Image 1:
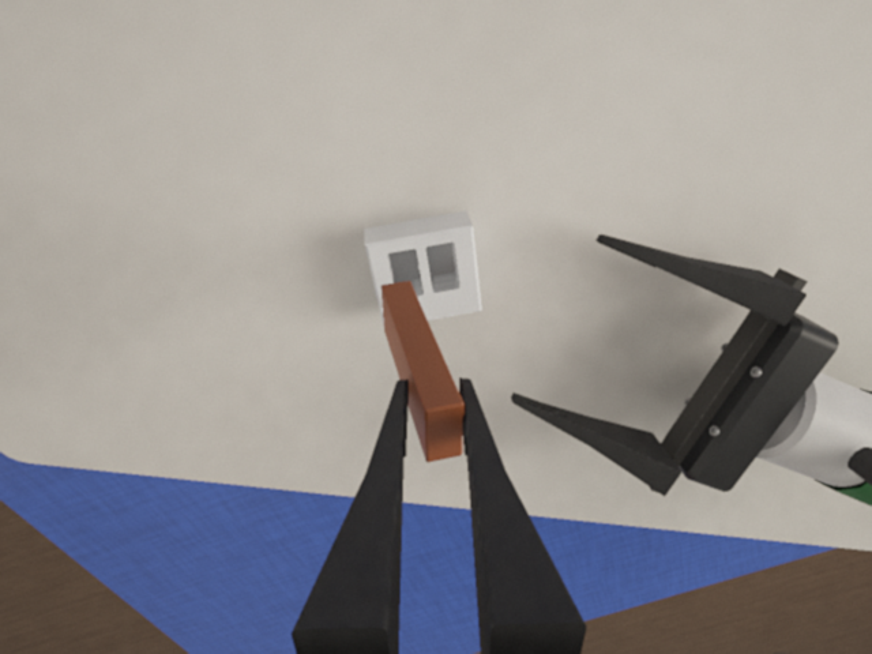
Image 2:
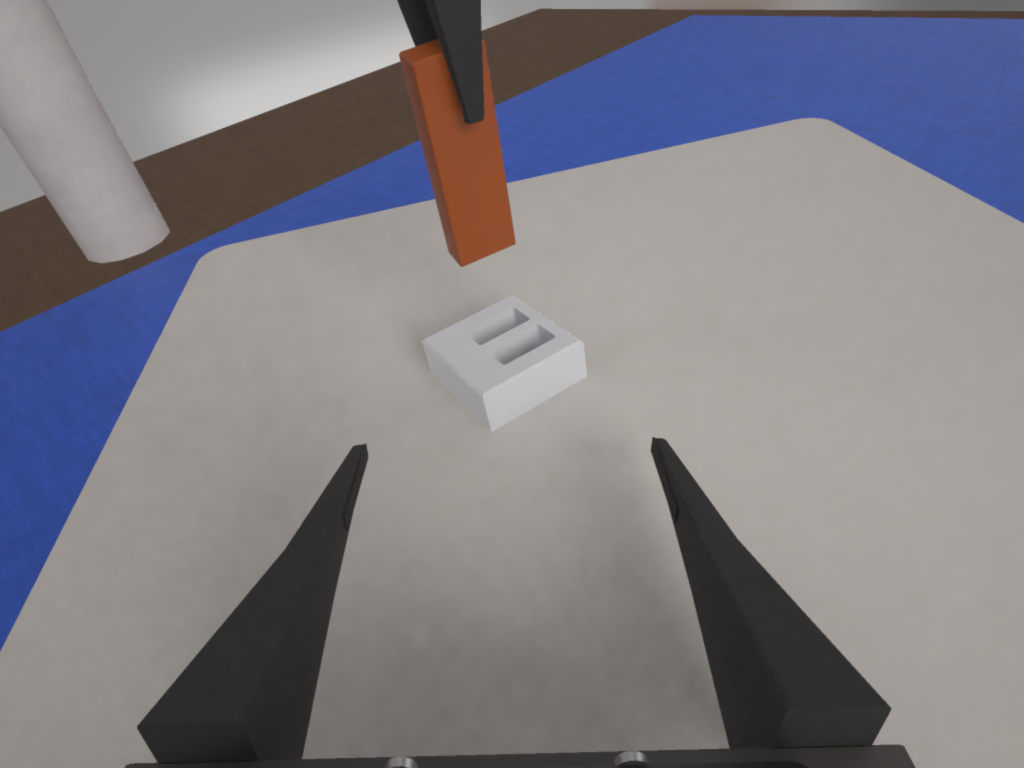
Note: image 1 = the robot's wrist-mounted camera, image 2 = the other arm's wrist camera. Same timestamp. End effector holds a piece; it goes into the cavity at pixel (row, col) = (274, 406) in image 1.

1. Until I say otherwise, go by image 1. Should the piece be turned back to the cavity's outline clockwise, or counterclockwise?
counterclockwise
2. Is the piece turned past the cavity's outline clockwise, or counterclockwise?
clockwise
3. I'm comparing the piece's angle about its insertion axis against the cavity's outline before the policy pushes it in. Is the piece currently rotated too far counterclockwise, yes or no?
No.
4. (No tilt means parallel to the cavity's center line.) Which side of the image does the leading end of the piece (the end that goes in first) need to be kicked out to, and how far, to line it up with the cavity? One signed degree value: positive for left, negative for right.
-8°
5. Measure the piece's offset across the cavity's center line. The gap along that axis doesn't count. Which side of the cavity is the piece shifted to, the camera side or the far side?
The camera side, 3.0 mm.
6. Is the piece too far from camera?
No
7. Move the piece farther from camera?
Yes
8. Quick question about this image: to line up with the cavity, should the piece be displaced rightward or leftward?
It should be displaced rightward.
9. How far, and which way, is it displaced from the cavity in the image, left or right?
5.4 mm left
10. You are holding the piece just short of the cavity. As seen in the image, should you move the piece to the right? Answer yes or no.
Yes
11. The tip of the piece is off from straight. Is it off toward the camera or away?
toward
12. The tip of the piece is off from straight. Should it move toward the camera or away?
away
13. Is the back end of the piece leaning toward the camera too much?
No
